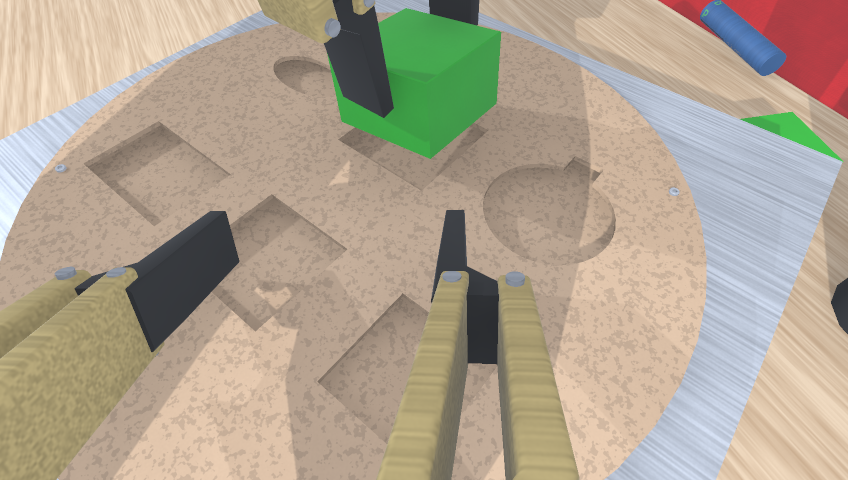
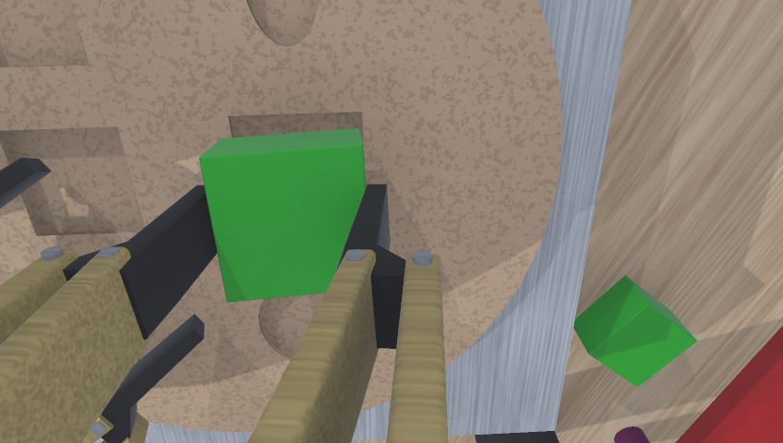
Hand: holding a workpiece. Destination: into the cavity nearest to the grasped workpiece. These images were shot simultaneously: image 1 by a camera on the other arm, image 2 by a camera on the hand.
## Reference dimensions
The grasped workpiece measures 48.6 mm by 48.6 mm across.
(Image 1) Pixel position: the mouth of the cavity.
(414, 134)

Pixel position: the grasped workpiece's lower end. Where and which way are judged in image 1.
(419, 113)

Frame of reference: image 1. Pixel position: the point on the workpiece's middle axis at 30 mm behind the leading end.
(415, 45)

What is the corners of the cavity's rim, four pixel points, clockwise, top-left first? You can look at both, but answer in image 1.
(337, 139), (407, 88), (488, 130), (421, 190)

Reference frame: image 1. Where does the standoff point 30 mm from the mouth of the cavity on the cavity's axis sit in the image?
(413, 78)

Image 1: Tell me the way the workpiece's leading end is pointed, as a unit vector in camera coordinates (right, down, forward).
[0.05, 0.68, 0.73]

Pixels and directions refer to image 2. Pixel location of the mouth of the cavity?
(302, 175)

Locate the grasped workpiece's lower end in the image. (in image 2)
(299, 197)

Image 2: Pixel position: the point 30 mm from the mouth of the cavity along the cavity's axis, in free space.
(292, 208)

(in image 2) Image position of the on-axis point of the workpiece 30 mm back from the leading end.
(292, 225)

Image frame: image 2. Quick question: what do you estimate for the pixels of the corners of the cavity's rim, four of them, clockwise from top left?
(228, 115), (362, 111), (367, 229), (248, 233)

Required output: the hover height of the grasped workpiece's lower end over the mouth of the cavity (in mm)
13.9 mm

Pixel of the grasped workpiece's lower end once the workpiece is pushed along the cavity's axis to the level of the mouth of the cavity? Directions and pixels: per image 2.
(303, 183)

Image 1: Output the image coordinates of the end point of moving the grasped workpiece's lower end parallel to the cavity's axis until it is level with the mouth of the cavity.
(419, 137)

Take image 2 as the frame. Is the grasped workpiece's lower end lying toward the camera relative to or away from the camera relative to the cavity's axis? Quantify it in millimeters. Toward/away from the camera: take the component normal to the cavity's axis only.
Away, 3.0 mm

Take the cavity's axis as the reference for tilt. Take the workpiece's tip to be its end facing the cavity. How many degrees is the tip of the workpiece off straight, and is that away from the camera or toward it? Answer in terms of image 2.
8.0°, away from the camera

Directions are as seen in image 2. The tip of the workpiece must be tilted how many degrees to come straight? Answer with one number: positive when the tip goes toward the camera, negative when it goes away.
+8.0°

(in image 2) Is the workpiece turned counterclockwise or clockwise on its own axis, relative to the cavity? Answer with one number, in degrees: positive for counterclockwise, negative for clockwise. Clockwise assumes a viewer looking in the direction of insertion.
1.7

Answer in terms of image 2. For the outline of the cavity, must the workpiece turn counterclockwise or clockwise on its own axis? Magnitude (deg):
Clockwise, 1.7 deg

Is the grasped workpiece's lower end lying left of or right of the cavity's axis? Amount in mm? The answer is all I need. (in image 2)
Right, 1.4 mm

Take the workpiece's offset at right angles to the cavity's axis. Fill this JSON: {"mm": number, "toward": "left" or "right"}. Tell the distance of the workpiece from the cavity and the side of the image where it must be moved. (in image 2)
{"mm": 1.4, "toward": "left"}
